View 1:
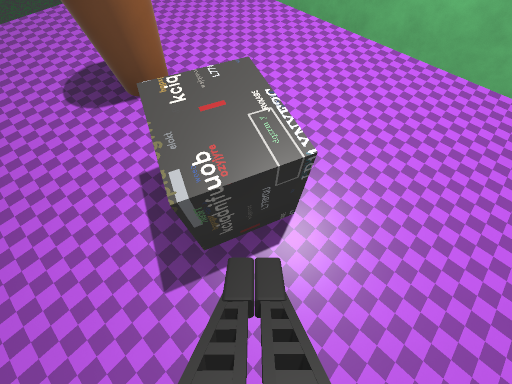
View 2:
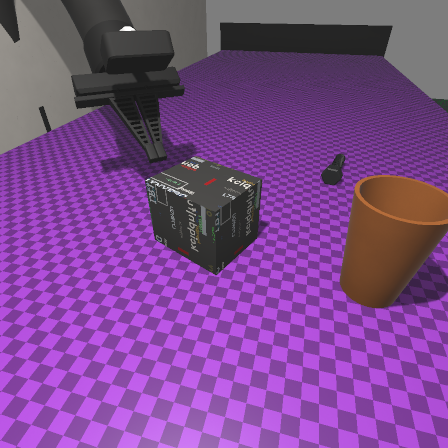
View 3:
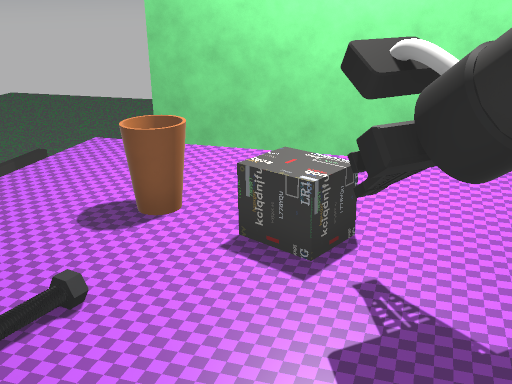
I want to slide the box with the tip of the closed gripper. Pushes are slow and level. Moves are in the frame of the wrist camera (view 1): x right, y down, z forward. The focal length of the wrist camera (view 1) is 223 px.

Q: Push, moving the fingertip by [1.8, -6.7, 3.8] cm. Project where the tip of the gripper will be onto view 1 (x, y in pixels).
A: [286, 125]

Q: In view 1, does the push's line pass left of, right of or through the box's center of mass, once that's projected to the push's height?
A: Right of it

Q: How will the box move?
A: It slides, and turns counterclockwise by about 30° (seen from above).

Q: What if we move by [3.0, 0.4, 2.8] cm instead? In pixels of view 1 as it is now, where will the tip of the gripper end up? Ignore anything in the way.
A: [311, 255]

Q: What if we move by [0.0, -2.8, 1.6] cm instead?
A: [254, 196]

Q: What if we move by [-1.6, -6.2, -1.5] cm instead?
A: [205, 94]

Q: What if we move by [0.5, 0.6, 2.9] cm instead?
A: [263, 259]

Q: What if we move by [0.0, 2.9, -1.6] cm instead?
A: [253, 369]

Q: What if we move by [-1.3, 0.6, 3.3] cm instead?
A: [230, 257]

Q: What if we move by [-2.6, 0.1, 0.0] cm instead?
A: [187, 267]
